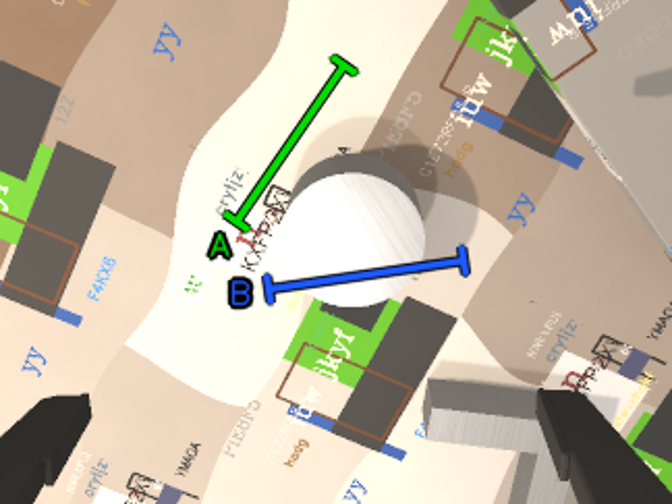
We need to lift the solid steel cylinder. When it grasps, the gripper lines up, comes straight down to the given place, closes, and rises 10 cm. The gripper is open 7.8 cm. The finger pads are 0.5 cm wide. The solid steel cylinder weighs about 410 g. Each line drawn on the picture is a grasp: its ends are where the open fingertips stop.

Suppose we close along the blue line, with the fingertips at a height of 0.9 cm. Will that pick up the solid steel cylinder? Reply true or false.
false
